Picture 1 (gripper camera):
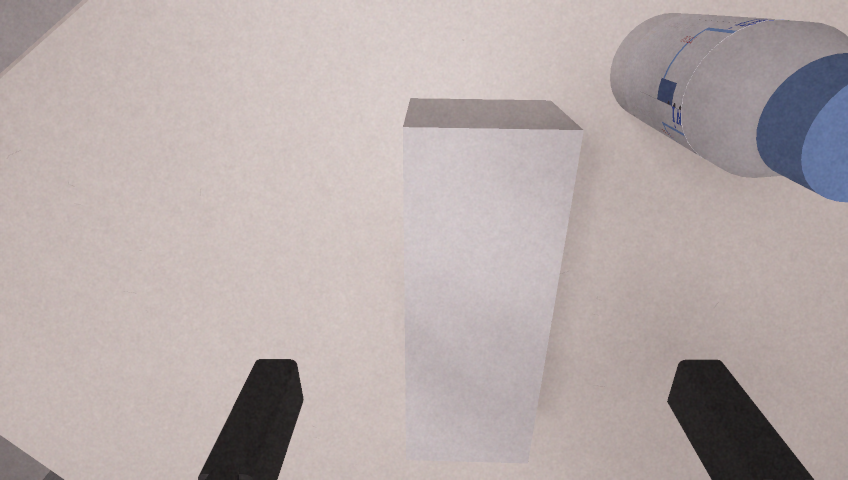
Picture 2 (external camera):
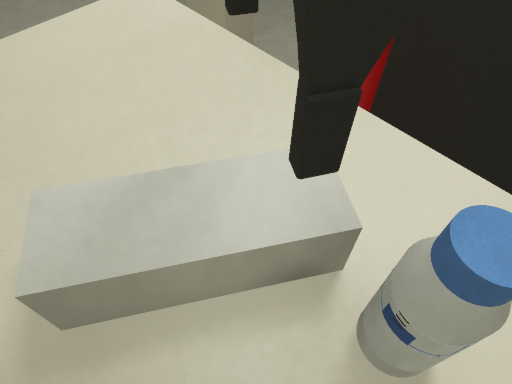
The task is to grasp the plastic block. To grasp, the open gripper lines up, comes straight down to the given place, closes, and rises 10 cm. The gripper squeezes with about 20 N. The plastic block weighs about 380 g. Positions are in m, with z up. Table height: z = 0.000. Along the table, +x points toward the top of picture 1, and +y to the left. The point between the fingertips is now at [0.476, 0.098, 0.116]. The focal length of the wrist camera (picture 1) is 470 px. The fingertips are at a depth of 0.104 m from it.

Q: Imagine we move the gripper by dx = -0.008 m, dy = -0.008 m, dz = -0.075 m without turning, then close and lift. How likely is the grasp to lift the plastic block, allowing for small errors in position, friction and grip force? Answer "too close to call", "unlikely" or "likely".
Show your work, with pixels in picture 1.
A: Open fingertips: [376, 252] and [598, 251]
Their height above the table: 0.041 m
Way in: clear.
The fingers overlap it by 0.007 m from their tips.
Width at the pads: 0.056 m
Once gripped, the pads press on it head-on.
Weight: about 380 g
Center of mass: [473, 293], 0.030 m horizontally from the middle of where it's gripped
The pads can hold that.
Answer: likely
